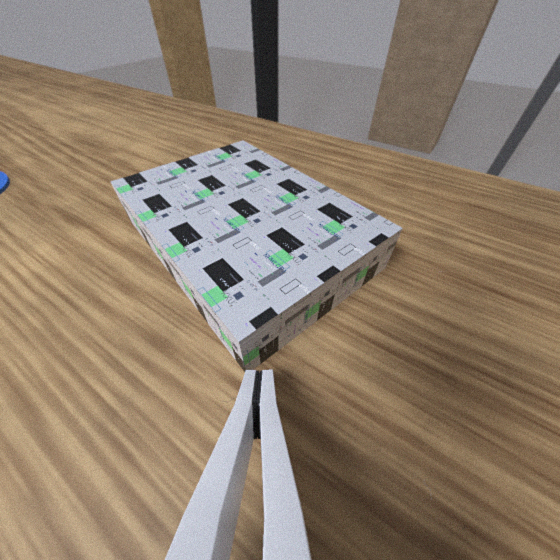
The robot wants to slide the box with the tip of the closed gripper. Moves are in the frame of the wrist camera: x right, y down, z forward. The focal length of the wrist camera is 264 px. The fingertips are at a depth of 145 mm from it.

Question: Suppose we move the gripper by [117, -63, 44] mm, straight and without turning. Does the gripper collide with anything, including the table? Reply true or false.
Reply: false

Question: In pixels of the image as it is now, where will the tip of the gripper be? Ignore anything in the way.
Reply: [427, 274]
